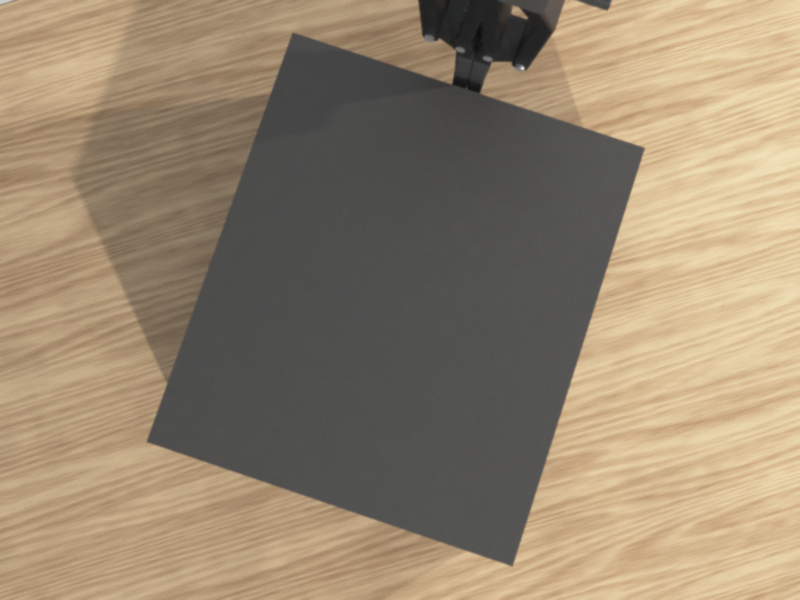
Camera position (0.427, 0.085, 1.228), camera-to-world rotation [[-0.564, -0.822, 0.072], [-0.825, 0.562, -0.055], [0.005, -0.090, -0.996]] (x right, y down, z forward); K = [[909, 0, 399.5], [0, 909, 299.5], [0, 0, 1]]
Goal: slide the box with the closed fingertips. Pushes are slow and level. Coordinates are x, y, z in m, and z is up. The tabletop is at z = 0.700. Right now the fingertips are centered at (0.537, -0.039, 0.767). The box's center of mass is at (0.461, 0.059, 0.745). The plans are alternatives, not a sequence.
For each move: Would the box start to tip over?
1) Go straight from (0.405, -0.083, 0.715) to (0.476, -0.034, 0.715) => No.
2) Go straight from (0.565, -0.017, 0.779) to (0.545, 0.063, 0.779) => No.
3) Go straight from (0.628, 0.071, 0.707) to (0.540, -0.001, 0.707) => No.
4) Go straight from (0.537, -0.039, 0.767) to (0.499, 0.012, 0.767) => No.
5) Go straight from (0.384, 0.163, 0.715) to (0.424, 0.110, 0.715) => No.
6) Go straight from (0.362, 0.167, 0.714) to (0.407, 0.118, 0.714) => No.
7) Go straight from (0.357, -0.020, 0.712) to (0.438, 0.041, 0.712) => No.
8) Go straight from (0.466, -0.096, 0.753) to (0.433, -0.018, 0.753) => No.
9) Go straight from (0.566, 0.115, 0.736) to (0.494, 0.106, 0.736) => No.
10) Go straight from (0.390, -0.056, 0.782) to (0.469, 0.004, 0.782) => No.
